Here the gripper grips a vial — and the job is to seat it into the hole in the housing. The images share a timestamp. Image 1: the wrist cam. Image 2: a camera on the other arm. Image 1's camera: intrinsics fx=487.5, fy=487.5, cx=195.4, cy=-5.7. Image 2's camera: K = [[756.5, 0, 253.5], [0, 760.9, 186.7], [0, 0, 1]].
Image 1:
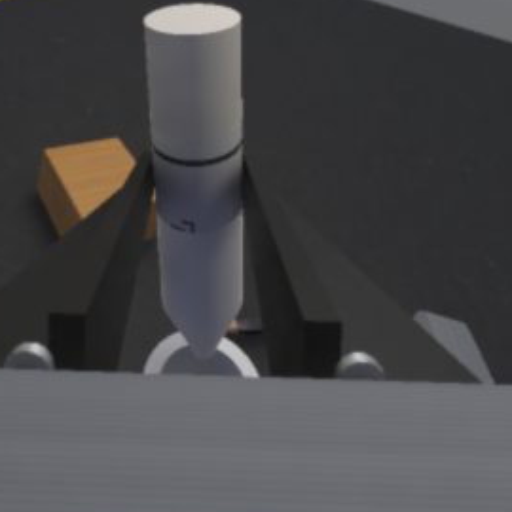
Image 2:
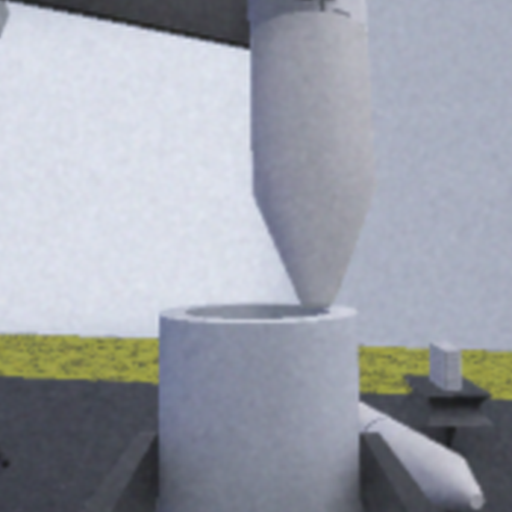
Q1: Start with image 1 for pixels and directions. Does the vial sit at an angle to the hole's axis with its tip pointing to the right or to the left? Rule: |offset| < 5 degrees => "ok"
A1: Right
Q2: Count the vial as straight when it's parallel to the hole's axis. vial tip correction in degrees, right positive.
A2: -13.2
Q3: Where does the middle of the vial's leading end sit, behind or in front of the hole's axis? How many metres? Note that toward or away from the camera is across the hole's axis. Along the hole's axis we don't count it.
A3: Behind, 0.0108 m
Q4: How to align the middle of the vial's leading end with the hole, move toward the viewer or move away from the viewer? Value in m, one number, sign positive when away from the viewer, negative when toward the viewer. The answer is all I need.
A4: -0.0108
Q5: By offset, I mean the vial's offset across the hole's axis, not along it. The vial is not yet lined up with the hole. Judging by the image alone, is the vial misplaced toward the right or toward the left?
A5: Toward the left
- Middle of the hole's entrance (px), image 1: (204, 389)
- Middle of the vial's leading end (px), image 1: (204, 349)
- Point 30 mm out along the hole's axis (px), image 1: (226, 312)
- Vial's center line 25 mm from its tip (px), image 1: (202, 286)
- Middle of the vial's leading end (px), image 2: (317, 305)
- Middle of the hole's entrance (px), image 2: (257, 311)
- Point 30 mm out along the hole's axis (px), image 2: (256, 150)
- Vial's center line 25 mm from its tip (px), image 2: (312, 178)
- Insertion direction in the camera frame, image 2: [0.01, 1.00, -0.06]
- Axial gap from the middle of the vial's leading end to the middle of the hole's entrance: 0.0008 m
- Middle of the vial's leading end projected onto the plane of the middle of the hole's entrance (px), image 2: (317, 310)
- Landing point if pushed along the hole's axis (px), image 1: (203, 351)
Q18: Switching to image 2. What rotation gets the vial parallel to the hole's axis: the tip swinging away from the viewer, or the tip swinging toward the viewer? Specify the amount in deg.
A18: Away, 13.4 degrees
